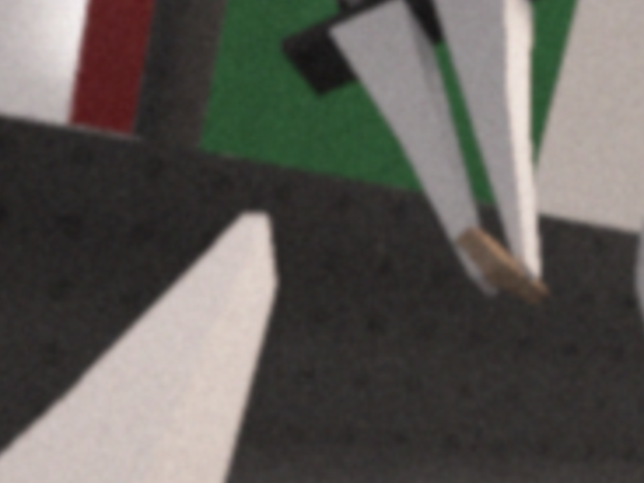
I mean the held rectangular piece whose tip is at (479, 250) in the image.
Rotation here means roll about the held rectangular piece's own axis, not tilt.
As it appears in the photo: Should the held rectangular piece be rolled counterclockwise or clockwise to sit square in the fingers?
clockwise
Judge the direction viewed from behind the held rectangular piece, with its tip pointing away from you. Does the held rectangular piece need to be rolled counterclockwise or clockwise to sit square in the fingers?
counterclockwise
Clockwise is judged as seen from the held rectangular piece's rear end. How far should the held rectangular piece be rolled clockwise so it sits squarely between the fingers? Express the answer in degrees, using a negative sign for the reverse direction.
-23.1
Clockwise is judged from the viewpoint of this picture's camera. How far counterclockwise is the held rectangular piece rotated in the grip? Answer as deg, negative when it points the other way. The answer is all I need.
23.1
